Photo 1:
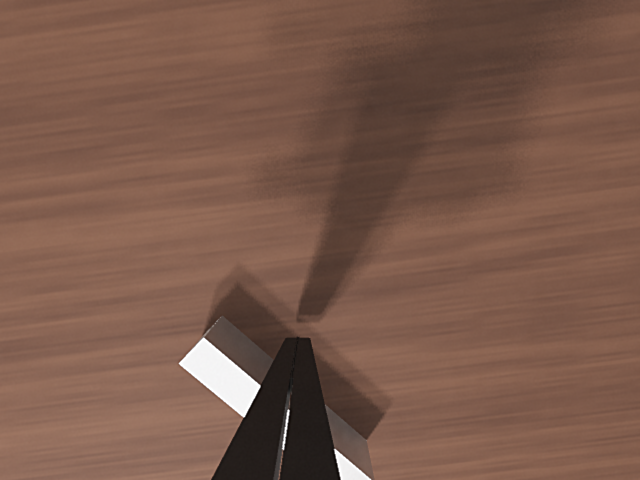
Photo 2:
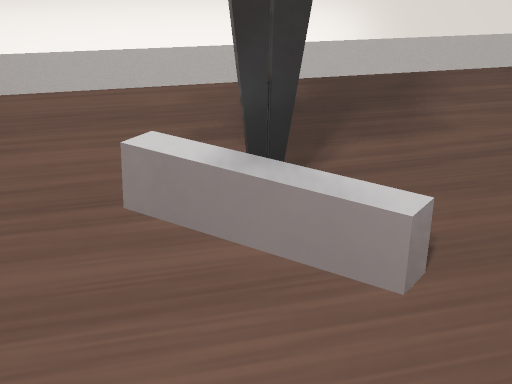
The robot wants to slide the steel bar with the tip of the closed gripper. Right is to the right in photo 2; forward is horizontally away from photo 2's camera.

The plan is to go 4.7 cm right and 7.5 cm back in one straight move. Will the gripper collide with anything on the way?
Yes.
